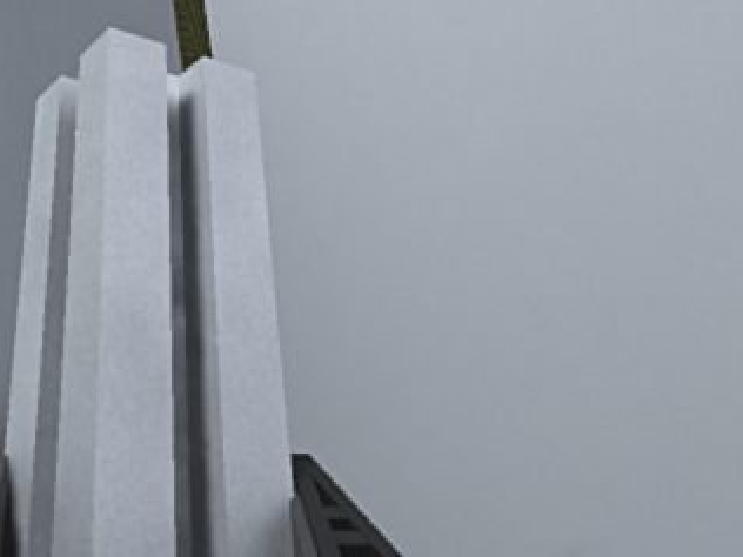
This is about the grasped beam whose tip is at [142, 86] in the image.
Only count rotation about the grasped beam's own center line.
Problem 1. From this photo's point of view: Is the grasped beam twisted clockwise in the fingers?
Yes

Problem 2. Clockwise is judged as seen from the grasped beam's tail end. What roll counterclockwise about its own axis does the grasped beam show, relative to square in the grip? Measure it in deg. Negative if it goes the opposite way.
-30

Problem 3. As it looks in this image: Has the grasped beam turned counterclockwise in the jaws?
No

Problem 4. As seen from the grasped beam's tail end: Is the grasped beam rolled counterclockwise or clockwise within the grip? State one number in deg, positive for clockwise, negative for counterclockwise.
30
